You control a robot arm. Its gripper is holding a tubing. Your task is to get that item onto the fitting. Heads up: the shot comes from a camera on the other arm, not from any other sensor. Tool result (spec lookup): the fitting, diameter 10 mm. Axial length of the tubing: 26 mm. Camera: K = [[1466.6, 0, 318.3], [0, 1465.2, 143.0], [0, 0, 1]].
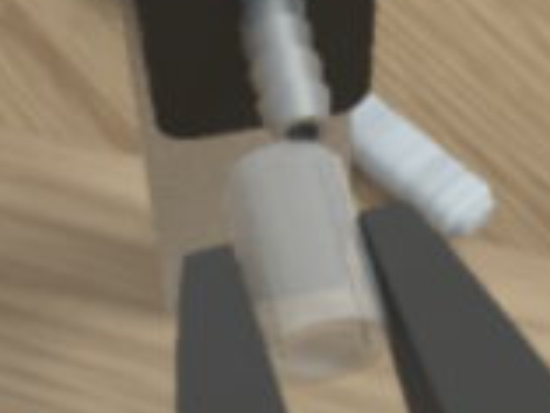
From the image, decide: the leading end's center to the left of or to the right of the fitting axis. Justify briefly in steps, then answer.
Leading end at x=281, y=177, fitting at x=302, y=134
Gap along the axis ≈ 8.8 mm
Pushed straight on, it lands at x=268, y=124
Its miss has a component of 30.2 px to the left
Scale that way ≈ 7.47 px/mm
Offset = 30.2 / 7.47 = 4.0 mm
Final answer: left
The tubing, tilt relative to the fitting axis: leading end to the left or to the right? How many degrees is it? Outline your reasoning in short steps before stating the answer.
Leading end at x=281, y=177
20 mm back along its center line: x=315, y=309
If it were straight, that would be at x=314, y=309
The difference has a component of 1.2 px to the right
At about 8.24 px/mm, that's 1.2 / 8.24 = 0.1 mm
Its tail end leans asin(0.1 / 20) = 0° that way
Final answer: 0°
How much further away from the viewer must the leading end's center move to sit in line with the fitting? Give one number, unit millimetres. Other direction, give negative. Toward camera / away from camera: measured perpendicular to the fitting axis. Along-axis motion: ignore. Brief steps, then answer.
Leading end at x=281, y=177, fitting at x=302, y=134
Gap along the axis ≈ 8.8 mm
Pushed straight on, it lands at x=268, y=124
Its miss has a component of 17.8 px toward the viewer
Scale that way ≈ 4.4 px/mm
Offset = 17.8 / 4.4 = 4.0 mm
Final answer: 4.0
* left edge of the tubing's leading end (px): x=222, y=193
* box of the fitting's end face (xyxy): [274, 116, 330, 151]
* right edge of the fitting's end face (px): x=330, y=127
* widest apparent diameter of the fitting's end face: 58 px
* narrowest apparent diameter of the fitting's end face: 34 px
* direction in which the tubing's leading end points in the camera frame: [-0.22, -0.79, 0.58]
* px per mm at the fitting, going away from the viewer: 4.3
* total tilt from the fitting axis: 0°
